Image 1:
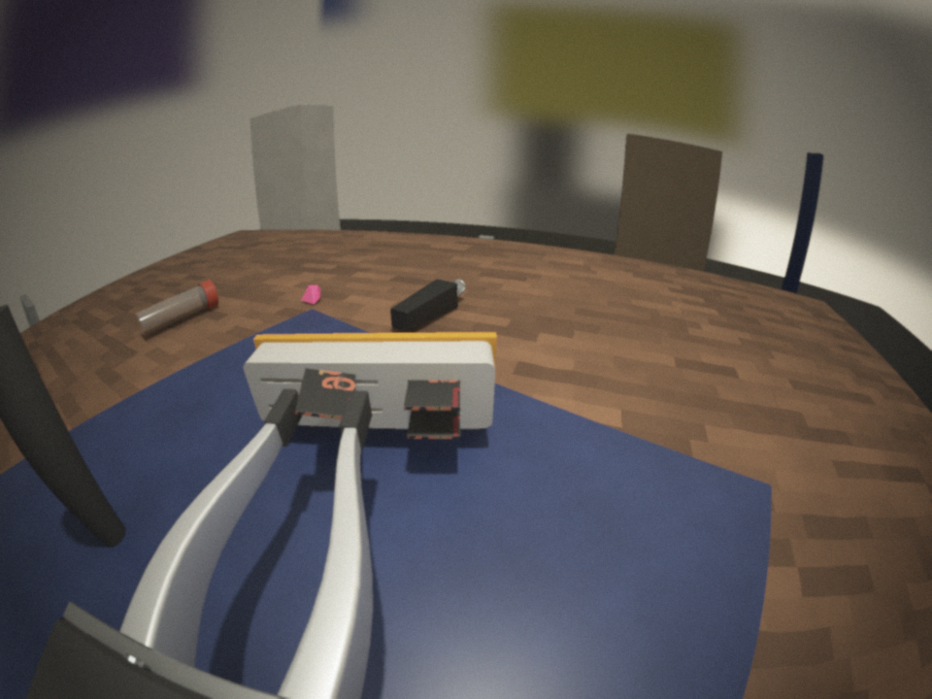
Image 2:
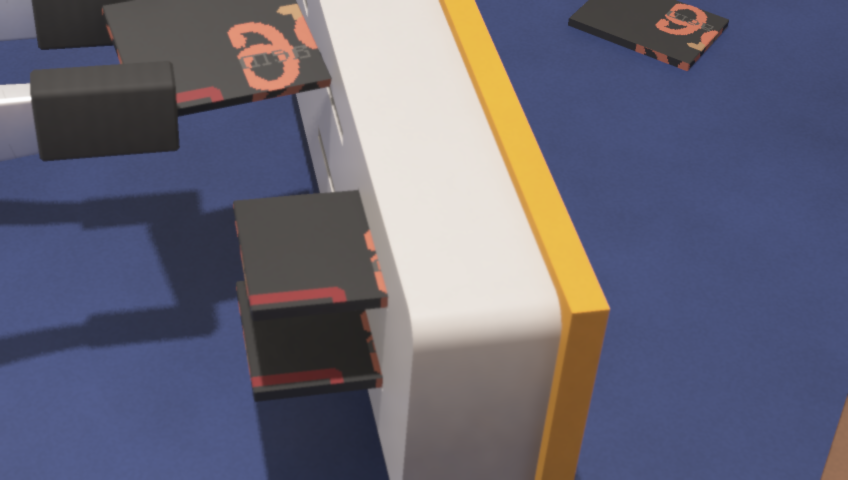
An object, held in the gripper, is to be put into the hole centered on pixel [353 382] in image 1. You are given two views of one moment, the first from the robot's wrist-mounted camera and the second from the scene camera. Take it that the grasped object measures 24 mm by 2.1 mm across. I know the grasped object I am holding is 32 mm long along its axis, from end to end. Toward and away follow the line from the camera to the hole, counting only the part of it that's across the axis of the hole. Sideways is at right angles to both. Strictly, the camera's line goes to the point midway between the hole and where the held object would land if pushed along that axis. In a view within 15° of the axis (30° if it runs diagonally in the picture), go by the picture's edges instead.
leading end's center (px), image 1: (330, 372)
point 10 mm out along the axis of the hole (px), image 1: (348, 394)
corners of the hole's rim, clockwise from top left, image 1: (328, 379), (377, 380), (378, 384), (329, 383)
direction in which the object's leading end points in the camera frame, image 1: [-0.23, -0.47, 0.85]
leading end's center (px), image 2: (307, 29)
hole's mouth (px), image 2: (330, 94)
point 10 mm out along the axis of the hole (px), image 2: (271, 98)
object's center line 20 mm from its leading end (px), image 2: (193, 50)
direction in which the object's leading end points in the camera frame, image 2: [0.91, -0.22, 0.34]
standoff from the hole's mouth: 2.5 mm
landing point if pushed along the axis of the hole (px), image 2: (322, 28)
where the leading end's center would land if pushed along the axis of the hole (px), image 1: (331, 370)

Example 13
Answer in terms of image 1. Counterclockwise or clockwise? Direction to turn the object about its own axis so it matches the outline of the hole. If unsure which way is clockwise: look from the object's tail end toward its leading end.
counterclockwise

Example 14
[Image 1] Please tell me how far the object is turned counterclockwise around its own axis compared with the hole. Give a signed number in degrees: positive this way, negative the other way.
-15

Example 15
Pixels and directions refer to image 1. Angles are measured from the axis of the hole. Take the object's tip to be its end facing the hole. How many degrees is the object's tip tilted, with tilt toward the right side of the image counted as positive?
-10°

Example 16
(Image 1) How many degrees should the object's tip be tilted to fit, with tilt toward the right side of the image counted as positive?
10°

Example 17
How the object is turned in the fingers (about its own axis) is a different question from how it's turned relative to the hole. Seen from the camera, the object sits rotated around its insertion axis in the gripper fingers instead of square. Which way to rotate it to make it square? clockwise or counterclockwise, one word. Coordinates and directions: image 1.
counterclockwise

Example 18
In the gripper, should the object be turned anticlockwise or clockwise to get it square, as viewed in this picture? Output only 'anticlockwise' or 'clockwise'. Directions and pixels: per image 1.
anticlockwise

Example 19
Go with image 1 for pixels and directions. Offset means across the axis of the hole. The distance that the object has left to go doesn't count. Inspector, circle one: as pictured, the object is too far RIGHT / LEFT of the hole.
Left

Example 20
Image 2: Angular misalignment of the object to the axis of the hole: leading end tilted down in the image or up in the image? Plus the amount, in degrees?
7° up
